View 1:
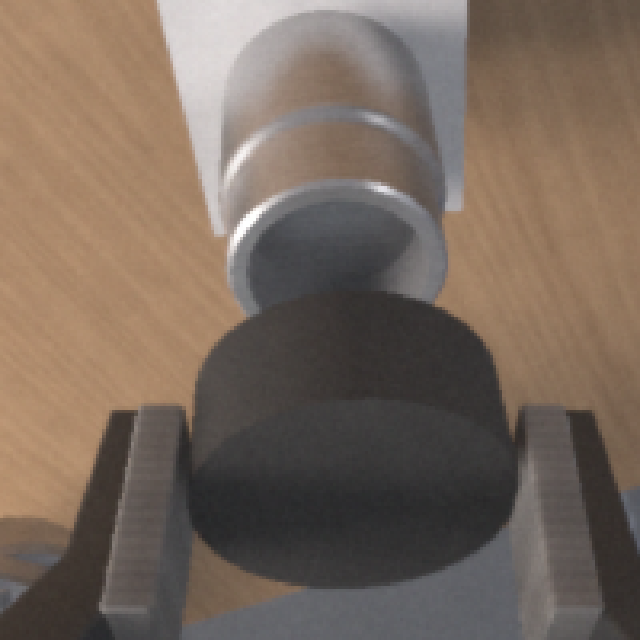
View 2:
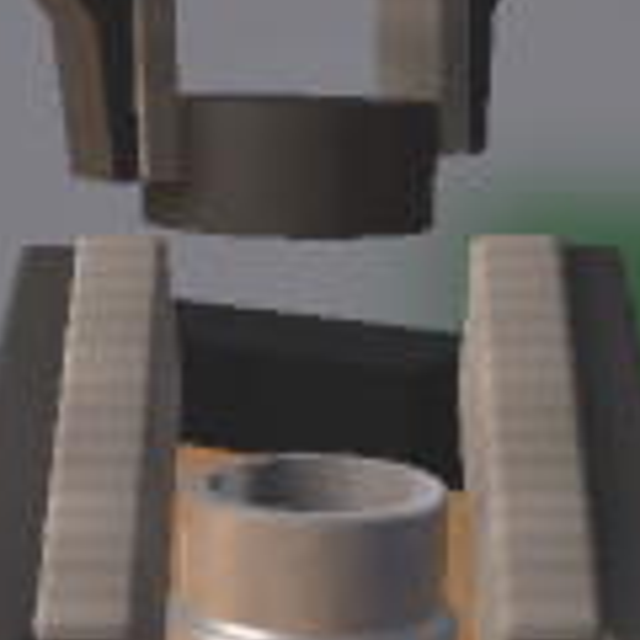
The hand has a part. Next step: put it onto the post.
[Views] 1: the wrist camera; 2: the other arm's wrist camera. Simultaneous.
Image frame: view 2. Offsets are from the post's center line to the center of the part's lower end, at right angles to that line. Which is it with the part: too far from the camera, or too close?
Too far from the camera, 8 mm.
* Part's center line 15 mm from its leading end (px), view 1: (353, 483)
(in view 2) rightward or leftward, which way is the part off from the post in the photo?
leftward
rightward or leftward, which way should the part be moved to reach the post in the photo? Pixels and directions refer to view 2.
rightward
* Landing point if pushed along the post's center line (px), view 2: (281, 470)
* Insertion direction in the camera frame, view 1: [-0.06, -0.79, 0.61]
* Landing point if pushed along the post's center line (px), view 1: (334, 232)
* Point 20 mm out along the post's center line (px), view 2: (320, 355)
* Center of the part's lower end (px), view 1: (347, 401)
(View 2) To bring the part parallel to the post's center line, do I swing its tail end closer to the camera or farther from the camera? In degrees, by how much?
0.0°
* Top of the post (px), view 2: (316, 483)
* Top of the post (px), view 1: (338, 275)
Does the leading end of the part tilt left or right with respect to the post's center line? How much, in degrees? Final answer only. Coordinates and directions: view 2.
0.0°
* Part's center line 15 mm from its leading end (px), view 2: (290, 125)
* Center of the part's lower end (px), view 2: (287, 222)
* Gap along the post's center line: 39 mm
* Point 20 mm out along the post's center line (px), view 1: (344, 354)
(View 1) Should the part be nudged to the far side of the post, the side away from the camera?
Yes
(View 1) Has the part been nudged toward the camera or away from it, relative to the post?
Toward it
